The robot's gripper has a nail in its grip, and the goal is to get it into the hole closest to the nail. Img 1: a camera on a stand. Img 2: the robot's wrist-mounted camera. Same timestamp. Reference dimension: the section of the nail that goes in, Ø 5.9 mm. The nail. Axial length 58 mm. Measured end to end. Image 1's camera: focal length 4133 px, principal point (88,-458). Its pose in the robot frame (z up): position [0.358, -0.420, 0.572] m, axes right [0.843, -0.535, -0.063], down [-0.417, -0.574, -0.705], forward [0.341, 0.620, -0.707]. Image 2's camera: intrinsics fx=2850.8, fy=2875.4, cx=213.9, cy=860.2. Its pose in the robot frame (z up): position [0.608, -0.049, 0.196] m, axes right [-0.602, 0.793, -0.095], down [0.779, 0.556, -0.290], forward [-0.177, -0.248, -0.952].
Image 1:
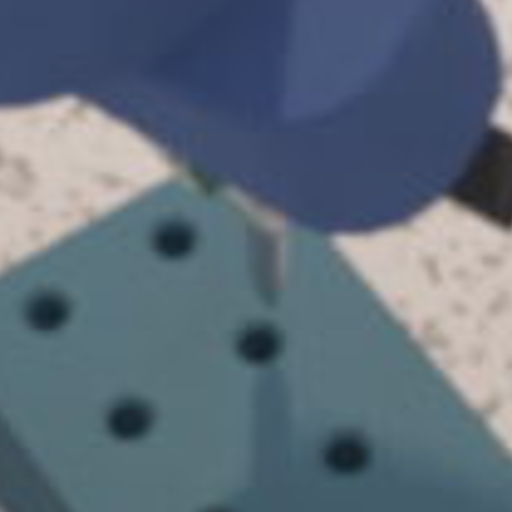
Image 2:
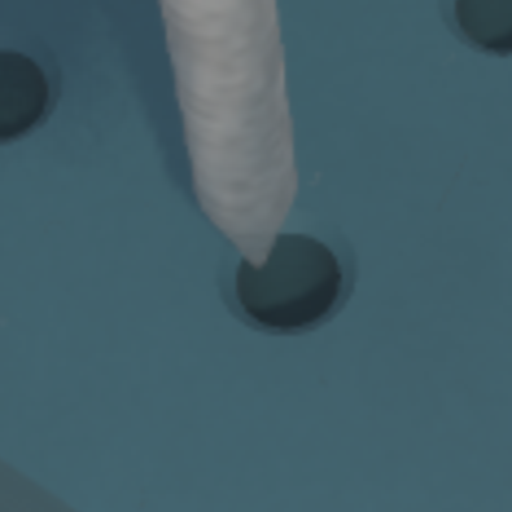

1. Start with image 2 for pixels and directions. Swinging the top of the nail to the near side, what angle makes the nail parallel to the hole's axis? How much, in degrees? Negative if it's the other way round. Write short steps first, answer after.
If it were straight, the nail would be seen about 29° from end-on
It's seen about 29° from end-on
Its top leans 29 - 29 = 0°
So: 0
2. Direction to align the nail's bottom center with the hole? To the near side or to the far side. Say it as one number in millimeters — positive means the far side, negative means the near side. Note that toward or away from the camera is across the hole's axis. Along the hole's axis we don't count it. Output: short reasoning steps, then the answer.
Image 2: bottom at (258,260), hole at (286,271)
Image 1: bottom at (270,308), hole at (258,343)
Let g be the gap along the axis, d the offset away from image 2's camera, and s the offset to the right in image 2
s ≈ -1.6 mm
In image 2 it looks 0.9 mm out along the axis: 0.48 g + 0.88 d + 0.01 s = 0.9
In image 1 it looks 5.1 mm out along the axis: 0.56 g - 0.8 d + 0.2 s = 5.1
Solving: g = 6.3 mm, d = -2.4 mm
So: 2.4
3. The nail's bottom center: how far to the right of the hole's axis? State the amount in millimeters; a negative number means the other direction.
-1.6
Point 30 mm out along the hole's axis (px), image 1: (251,228)
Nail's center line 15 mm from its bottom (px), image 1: (267,251)
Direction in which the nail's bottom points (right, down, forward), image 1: [0.07, 0.70, 0.71]
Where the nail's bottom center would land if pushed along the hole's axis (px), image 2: (266,309)
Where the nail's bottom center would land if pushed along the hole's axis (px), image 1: (271,331)
